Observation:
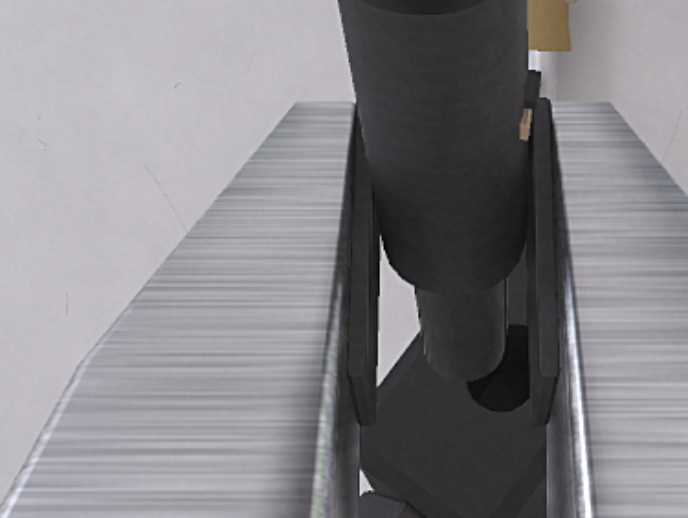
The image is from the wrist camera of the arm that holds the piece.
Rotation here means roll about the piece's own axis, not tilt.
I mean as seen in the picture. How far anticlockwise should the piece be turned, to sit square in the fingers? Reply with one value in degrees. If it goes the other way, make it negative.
8
